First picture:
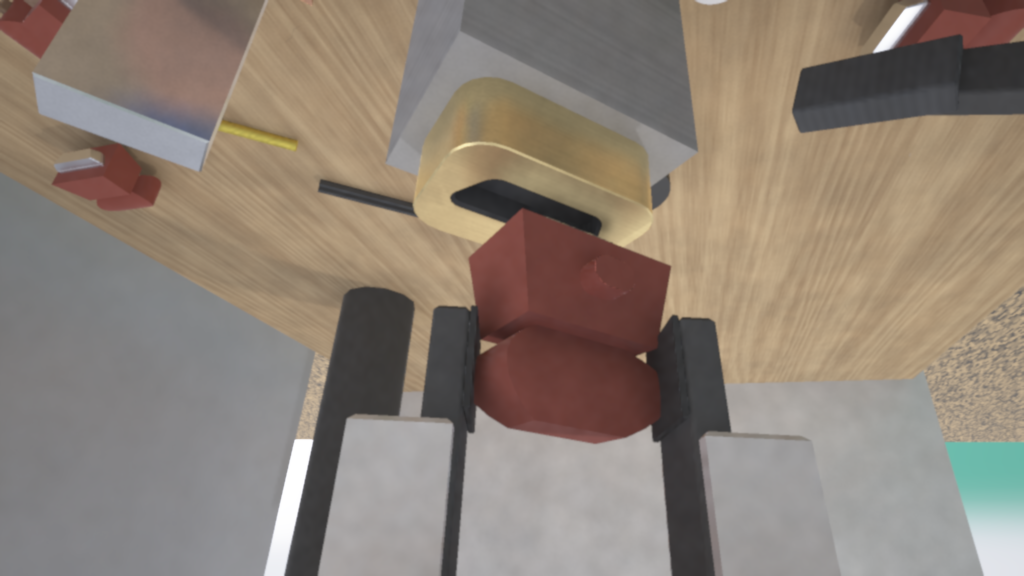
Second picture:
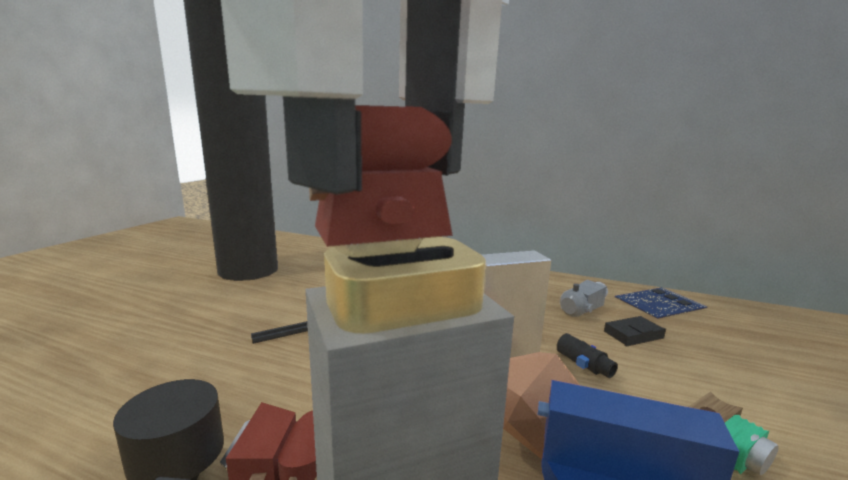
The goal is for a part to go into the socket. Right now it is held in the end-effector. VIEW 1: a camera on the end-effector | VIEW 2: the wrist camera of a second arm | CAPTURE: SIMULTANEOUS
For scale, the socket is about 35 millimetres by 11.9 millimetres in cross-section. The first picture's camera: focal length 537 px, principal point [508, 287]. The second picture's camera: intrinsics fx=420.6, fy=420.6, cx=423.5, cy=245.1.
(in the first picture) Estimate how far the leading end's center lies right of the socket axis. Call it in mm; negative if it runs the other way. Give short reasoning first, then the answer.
Leading end at [569, 236], socket at [535, 214]
Gap along the axis ≈ 2.9 mm
Pushed straight in, it lands at [569, 225]
Its miss has a component of 34.5 px right
Scale that way ≈ 4.56 px/mm
Offset = 34.5 / 4.56 = 7.6 mm
Answer: 7.6

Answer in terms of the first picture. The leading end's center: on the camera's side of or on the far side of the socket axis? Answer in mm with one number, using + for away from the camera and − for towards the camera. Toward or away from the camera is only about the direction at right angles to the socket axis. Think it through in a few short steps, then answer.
The first picture: leading end at [569, 236], socket at [535, 214]
The second picture: leading end at [382, 250], socket at [406, 256]
Let g be the gap along the axis, d the offset away from the first picture's camera, and s the offset to the right in the first picture
s ≈ 7.6 mm
In the first picture it looks 4.4 mm out along the axis: 0.83 g + 0.56 d - 0.02 s = 4.4
In the second picture it looks -7.7 mm across the axis (right is positive): -0.8 d - 0.6 s = -7.7
Solving: g = 2.8 mm, d = 3.9 mm
Answer: 3.9
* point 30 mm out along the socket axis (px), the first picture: [529, 344]
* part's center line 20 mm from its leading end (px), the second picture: [381, 186]
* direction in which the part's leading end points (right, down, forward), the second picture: [-0.03, 0.95, 0.30]
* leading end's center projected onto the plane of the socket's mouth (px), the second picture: [382, 259]
